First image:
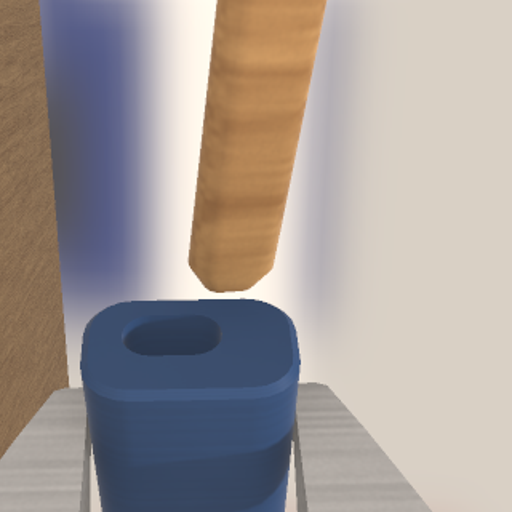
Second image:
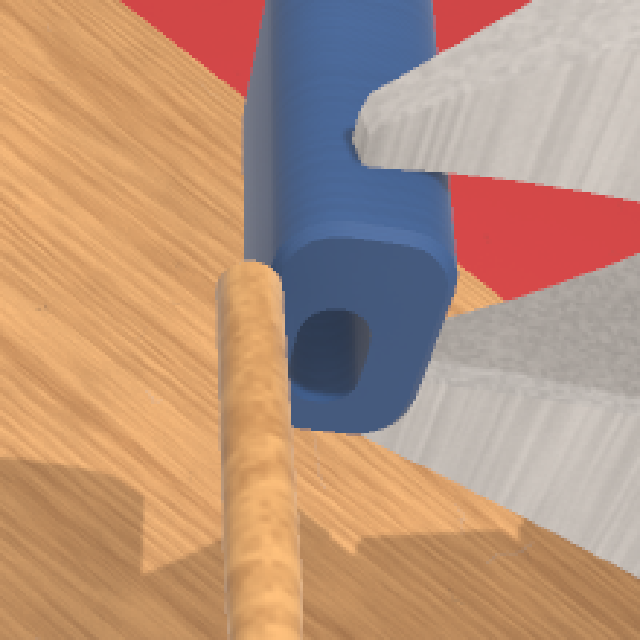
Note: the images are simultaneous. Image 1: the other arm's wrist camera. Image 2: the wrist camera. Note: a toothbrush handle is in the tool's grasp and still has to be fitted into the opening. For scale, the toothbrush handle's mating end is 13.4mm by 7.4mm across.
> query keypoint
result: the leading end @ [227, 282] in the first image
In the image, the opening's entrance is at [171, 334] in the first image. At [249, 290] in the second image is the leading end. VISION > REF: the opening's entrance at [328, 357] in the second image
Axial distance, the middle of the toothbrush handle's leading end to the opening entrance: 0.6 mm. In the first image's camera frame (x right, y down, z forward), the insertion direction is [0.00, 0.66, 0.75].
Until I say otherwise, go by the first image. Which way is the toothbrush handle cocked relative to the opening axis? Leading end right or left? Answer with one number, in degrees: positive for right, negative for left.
-6
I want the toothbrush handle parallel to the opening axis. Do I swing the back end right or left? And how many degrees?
6° left
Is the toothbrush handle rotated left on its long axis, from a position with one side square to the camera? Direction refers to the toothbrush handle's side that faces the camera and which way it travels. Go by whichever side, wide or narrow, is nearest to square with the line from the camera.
no
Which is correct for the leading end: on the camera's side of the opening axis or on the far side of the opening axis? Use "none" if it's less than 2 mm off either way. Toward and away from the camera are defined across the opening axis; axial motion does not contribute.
far side
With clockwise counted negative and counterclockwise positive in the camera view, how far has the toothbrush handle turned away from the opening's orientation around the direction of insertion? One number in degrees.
+12°
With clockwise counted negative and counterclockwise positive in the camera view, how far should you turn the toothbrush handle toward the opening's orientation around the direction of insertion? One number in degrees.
-12°
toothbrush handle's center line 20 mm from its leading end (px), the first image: [245, 169]
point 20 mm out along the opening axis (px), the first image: [167, 220]
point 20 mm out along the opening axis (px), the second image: [333, 486]
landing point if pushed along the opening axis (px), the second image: [249, 287]
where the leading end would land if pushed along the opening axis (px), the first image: [227, 285]
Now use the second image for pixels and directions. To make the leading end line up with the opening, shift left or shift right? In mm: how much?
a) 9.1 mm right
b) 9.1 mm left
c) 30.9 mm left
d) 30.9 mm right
a
